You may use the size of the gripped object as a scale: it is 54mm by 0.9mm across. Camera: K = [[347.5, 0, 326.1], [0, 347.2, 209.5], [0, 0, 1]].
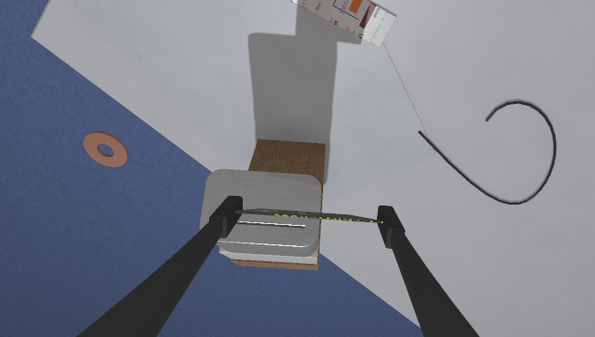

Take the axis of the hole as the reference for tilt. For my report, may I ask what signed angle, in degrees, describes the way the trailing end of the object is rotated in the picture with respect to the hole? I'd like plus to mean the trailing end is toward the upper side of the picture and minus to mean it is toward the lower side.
-15°

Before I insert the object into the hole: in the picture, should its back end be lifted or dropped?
Lifted

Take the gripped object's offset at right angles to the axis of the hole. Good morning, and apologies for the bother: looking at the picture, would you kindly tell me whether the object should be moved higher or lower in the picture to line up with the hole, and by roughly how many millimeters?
Lower, by 6 mm

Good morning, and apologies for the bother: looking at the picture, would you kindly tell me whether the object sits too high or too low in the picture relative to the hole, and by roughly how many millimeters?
Too high, by 6 mm

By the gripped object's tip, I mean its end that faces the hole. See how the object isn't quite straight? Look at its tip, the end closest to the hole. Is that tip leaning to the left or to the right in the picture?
Left

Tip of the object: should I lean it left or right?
Right.

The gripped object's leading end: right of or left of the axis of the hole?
right

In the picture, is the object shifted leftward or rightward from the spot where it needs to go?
It's shifted rightward.

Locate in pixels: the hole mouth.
x=261, y=224

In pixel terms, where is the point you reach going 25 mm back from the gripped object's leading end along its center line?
x=306, y=213

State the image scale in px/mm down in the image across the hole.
1.6

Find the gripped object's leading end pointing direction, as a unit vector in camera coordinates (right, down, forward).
[-0.08, -0.01, 1.00]

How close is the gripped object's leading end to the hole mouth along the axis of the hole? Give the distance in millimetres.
Can't tell exactly when looking along the axis: roughly 0 to 23 mm. A look from the side would settle it.

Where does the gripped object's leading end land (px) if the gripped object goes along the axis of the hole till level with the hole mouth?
x=306, y=215
